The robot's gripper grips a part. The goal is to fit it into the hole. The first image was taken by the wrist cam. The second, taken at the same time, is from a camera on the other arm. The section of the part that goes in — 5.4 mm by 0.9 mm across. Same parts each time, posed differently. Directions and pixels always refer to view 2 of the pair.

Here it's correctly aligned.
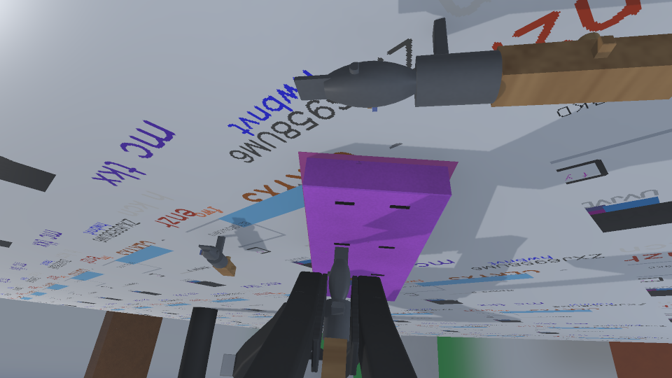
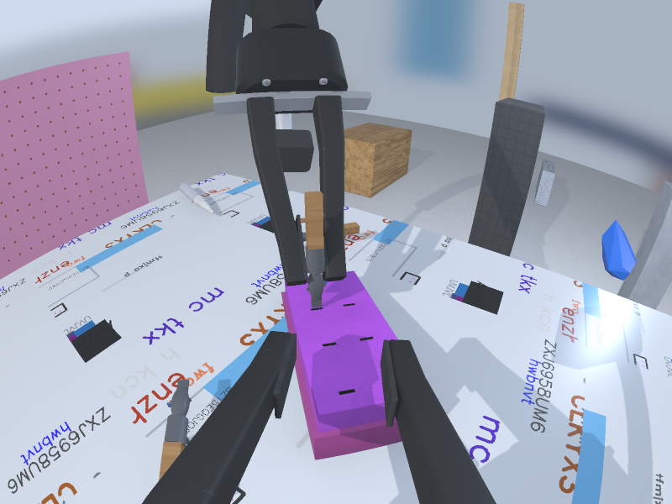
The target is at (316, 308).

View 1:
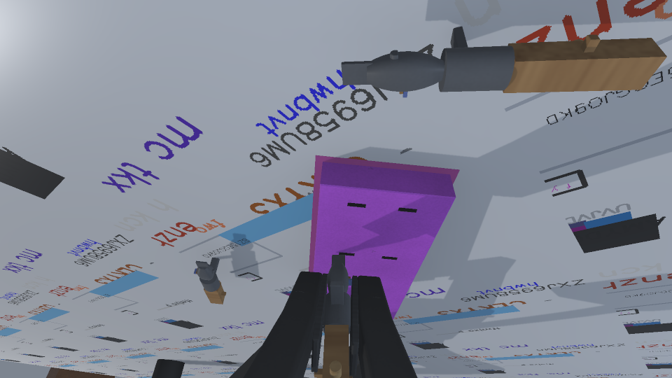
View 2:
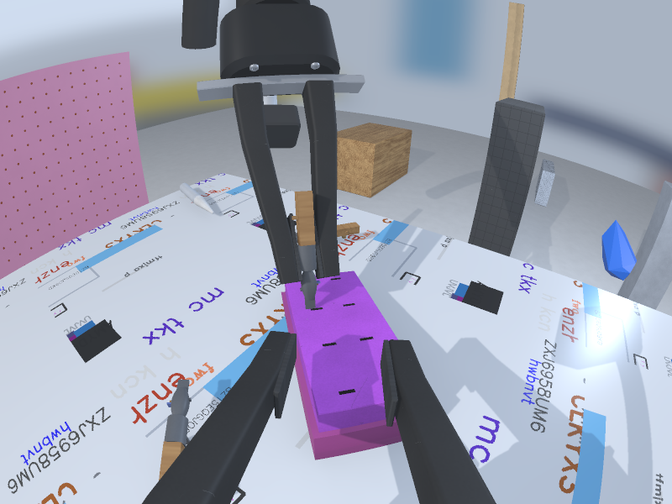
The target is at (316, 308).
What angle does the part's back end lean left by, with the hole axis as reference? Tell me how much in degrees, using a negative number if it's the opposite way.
2

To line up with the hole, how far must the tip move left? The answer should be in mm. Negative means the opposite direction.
-3

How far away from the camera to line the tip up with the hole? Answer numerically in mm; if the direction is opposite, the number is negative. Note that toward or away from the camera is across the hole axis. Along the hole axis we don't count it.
1

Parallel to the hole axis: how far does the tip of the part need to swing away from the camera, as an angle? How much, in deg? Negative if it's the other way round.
13
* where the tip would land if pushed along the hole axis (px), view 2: (310, 309)
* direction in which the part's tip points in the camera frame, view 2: [0.04, 0.98, 0.19]
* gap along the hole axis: 1 mm

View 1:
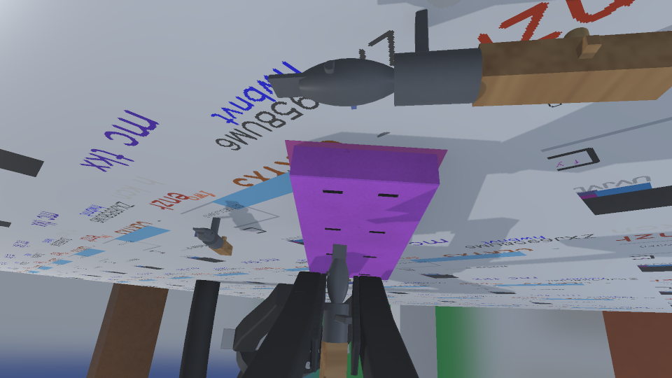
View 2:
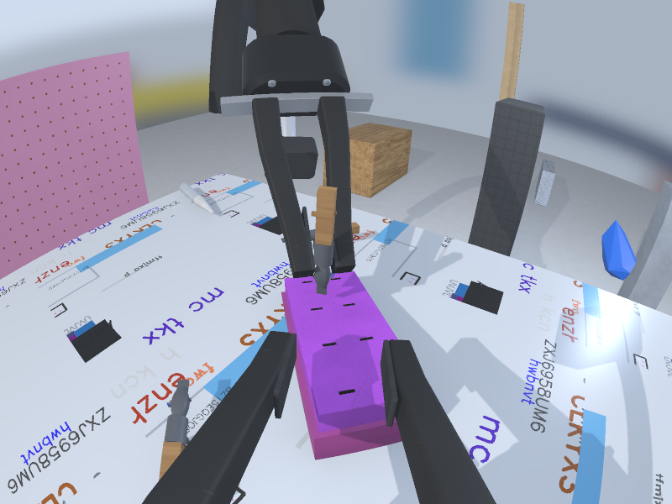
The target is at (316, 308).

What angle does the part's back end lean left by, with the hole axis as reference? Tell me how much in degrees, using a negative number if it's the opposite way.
-3

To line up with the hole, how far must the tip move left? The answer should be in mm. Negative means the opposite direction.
3

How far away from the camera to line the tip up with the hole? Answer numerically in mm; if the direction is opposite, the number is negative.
-3

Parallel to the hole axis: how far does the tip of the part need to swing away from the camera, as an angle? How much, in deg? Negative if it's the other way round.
-14
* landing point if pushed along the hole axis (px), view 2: (321, 305)
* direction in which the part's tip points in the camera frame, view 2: [-0.07, 0.80, 0.60]
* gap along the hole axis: 7 mm

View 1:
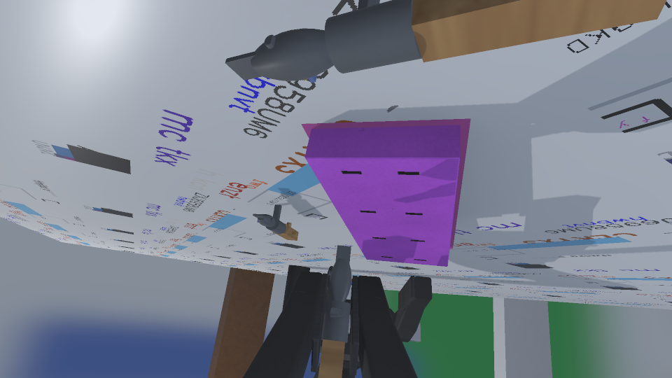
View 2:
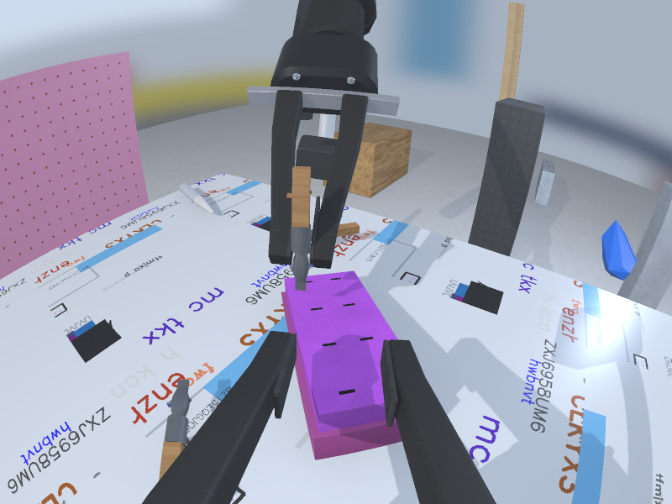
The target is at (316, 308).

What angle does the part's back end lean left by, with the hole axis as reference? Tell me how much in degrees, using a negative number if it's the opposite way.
-3

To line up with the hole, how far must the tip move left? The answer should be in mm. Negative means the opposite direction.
-8

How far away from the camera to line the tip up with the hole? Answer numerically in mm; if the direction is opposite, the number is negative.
4

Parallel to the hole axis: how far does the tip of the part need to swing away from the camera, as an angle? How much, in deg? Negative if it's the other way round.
0
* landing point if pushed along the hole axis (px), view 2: (302, 313)
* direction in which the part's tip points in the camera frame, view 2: [-0.04, 0.92, 0.39]
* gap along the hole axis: 14 mm

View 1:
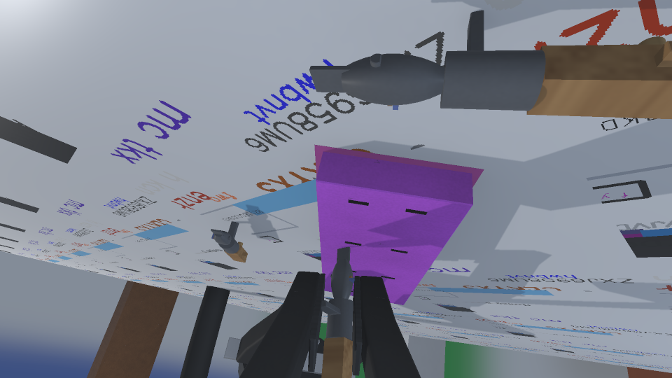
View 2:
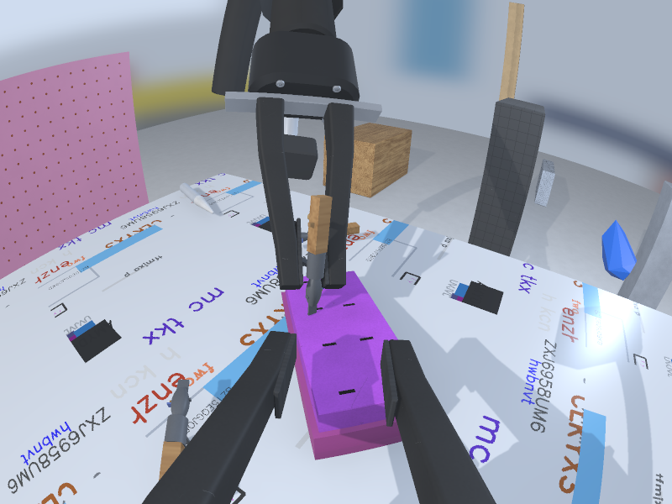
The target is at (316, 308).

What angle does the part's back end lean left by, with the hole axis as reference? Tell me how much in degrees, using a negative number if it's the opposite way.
-6

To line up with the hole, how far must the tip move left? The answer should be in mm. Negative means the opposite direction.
-3

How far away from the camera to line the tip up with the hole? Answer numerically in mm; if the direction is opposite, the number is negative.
5

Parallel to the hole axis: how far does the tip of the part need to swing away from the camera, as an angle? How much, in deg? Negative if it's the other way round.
4
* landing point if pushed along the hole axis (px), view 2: (312, 314)
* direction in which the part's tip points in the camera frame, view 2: [-0.10, 0.94, 0.32]
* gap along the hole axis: 0 mm
